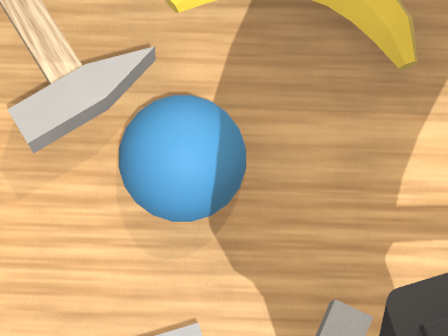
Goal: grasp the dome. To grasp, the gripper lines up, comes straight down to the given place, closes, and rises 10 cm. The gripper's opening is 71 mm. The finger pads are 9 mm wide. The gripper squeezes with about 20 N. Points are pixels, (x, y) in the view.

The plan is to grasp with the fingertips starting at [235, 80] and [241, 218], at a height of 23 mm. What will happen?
A finger catches its edge, and pushes it aside.
